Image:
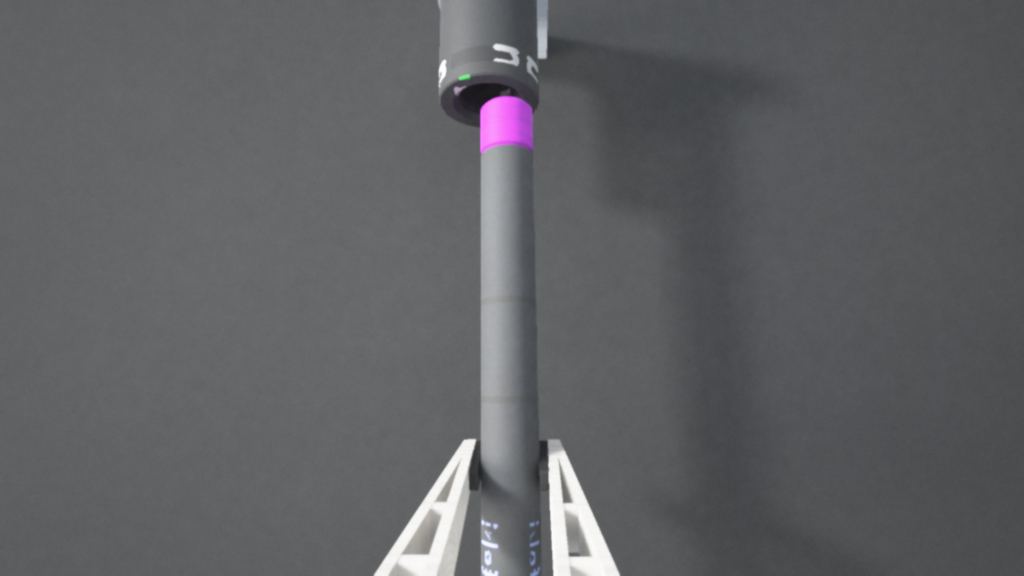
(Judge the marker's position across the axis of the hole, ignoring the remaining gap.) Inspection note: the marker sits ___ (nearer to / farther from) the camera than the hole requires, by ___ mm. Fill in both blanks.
Nearer to, 4.1 mm

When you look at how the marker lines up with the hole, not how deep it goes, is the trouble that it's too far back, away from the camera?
No

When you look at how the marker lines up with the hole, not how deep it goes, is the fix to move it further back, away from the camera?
Yes

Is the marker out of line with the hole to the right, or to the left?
right

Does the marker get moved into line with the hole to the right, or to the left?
left

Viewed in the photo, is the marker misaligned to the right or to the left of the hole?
Right
